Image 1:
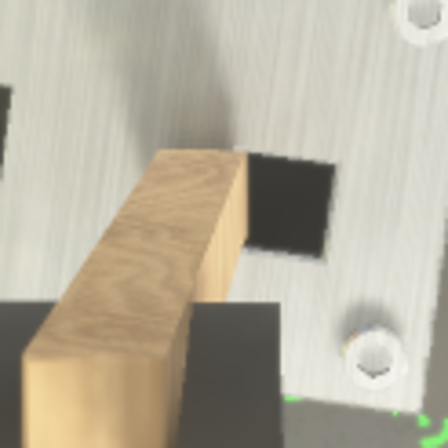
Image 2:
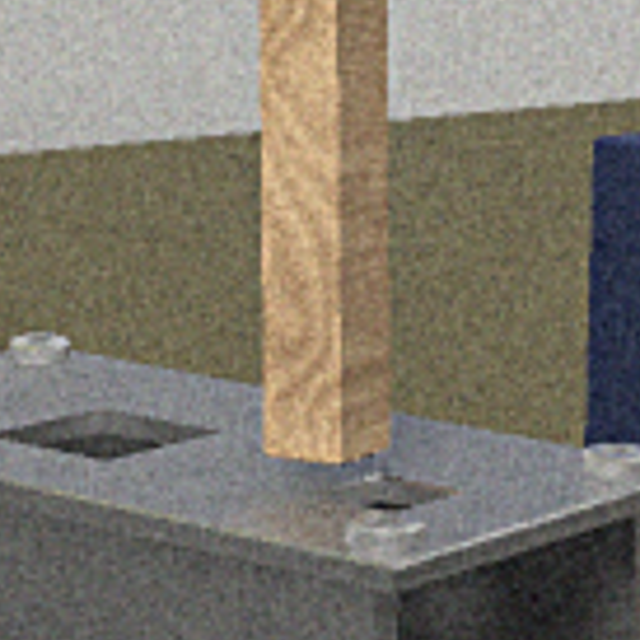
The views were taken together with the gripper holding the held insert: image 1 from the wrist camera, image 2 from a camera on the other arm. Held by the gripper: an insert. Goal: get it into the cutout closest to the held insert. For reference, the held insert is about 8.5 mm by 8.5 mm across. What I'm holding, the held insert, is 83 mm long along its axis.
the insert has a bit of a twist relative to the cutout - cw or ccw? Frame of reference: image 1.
ccw

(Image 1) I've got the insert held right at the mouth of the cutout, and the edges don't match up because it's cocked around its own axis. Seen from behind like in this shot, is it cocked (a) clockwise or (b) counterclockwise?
b

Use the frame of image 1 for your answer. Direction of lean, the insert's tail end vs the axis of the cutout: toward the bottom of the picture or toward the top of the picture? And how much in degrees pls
0°

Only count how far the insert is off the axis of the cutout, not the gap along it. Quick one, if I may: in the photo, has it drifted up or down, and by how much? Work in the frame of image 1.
Up, 1.8 mm

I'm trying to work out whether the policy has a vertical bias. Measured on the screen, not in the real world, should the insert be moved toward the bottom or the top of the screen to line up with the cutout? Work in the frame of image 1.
Bottom

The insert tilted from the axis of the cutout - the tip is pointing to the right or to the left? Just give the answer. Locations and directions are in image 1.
right

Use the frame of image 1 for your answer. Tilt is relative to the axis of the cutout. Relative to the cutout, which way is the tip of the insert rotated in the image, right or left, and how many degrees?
Right, 2 degrees
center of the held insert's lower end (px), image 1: [203, 192]
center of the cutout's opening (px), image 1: [281, 205]
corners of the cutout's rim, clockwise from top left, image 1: [239, 151], [336, 164], [322, 259], [226, 246]
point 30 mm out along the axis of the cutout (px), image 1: [276, 268]
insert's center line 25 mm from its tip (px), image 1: [180, 240]
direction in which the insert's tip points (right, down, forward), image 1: [0.05, -0.08, 1.00]
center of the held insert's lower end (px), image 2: [328, 453]
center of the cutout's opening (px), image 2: [386, 492]
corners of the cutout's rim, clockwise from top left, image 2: [313, 493], [380, 475], [459, 491], [393, 511]
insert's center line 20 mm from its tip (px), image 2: [325, 247]
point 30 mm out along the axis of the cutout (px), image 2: [392, 178]
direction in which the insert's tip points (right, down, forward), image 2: [-0.02, 0.99, 0.16]
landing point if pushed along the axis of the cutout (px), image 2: [327, 477]
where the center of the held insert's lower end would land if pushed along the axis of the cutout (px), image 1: [204, 188]

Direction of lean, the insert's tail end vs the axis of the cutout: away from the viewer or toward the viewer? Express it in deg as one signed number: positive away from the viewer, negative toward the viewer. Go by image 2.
1
